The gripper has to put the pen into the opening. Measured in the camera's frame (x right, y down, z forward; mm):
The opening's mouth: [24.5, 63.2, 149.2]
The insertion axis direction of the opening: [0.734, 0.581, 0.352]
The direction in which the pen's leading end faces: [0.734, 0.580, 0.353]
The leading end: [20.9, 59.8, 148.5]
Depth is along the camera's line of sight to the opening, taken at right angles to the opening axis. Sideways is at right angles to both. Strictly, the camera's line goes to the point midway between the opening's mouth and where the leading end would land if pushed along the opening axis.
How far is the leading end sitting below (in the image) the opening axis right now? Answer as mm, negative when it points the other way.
-1
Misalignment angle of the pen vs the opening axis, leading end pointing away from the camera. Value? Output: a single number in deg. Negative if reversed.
0
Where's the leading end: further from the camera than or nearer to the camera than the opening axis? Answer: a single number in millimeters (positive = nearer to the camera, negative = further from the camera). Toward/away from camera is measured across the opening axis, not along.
-1
